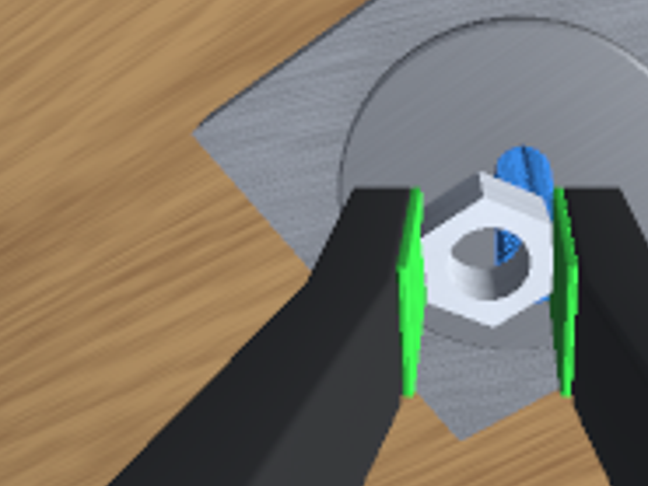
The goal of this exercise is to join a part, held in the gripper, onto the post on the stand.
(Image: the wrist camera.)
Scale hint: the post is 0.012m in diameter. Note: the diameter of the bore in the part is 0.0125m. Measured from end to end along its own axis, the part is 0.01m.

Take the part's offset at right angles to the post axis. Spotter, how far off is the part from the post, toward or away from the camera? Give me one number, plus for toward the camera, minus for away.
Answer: +8 mm
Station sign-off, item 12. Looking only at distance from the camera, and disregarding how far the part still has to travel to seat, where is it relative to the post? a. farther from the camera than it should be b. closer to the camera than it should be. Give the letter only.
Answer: b
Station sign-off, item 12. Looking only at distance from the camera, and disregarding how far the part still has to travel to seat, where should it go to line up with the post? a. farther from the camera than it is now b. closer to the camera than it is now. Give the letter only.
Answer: a
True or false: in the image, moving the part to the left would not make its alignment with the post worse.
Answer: False
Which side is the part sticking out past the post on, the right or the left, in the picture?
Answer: left
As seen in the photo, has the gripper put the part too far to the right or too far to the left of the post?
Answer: It has put it too far to the left.
